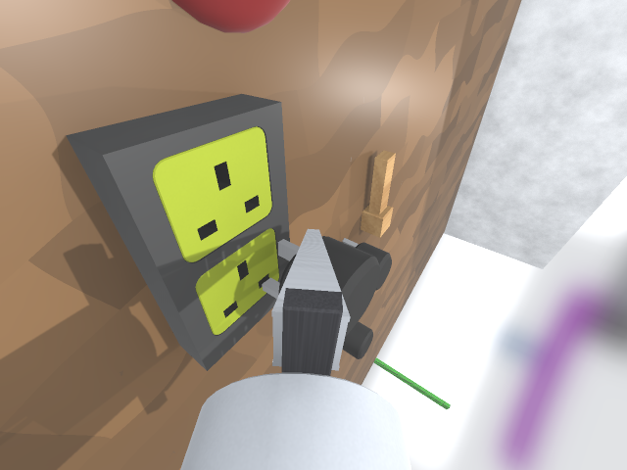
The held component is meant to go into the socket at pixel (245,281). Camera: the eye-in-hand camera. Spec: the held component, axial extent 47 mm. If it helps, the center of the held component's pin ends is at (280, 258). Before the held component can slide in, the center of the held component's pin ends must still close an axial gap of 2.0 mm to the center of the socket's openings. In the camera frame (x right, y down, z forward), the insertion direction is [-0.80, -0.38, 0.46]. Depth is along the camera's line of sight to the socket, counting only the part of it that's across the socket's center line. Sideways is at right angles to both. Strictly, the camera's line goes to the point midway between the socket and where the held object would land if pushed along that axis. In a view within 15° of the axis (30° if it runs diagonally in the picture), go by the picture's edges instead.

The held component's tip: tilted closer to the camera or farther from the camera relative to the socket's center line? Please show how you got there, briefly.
If it were straight, the held component would be seen about 59° from end-on
It's seen about 57° from end-on
Its tail end leans 59 - 57 = 2° closer to the camera, so its tip points farther from the camera
So: farther
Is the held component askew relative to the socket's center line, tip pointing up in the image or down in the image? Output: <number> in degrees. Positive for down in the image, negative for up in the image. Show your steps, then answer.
Tip at (280, 258)
30 mm back along its center line: (327, 283)
If it were straight, that would be at (327, 284)
The difference has a component of 1.0 px up in the image
At about 2.13 px/mm, that's 1.0 / 2.13 = 0.5 mm
Its tail end leans asin(0.5 / 30) = 1° that way, so its tip points down in the image
So: 1
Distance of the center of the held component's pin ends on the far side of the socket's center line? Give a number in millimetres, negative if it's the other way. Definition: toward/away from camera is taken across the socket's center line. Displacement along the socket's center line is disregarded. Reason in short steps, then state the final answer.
Tip at (280, 258), socket at (245, 281)
Gap along the axis ≈ 2.0 mm
Pushed straight in, it lands at (277, 257)
Its miss has a component of 14.2 px farther from the camera
Scale that way ≈ 1.11 px/mm
Offset = 14.2 / 1.11 = 12.8 mm
So: 12.8
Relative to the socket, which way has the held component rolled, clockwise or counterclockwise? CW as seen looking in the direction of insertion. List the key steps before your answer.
Across its tip, its midline runs from (260, 272) to (297, 246)
Matched to the socket, that would run from (260, 274) to (297, 244)
So it's rolled about 6° clockwise
So: clockwise
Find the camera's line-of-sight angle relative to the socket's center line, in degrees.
55°
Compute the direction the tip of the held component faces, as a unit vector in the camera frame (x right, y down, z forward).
[-0.80, -0.35, 0.48]
